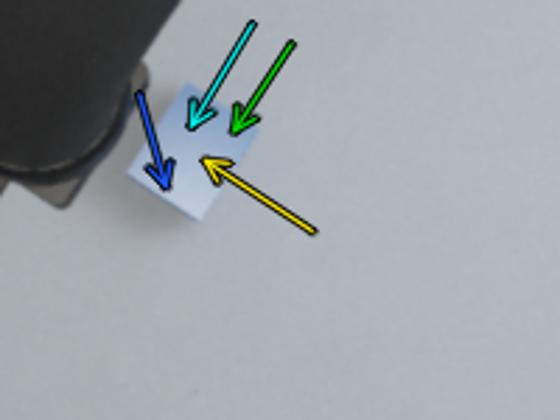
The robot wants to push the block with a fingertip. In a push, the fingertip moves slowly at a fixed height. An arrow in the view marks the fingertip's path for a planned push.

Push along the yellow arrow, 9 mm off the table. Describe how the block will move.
It slides along with almost no turn.
